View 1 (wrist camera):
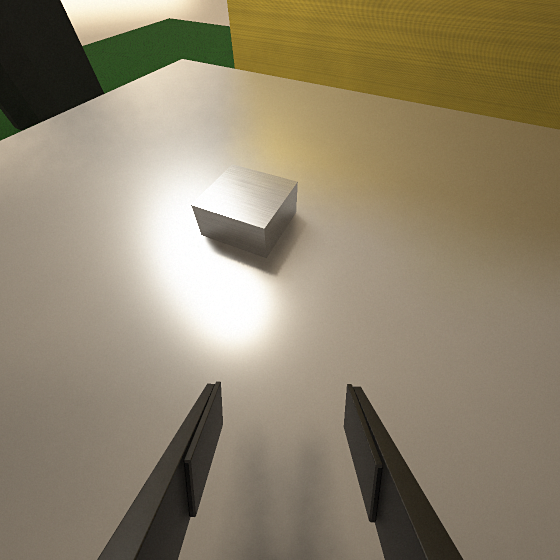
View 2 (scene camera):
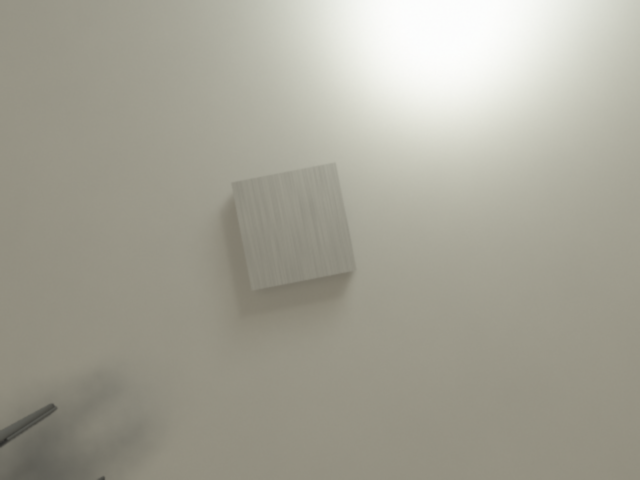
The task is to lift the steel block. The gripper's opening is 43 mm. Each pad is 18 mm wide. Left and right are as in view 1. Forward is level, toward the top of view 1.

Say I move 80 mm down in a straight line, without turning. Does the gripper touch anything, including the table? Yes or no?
Yes
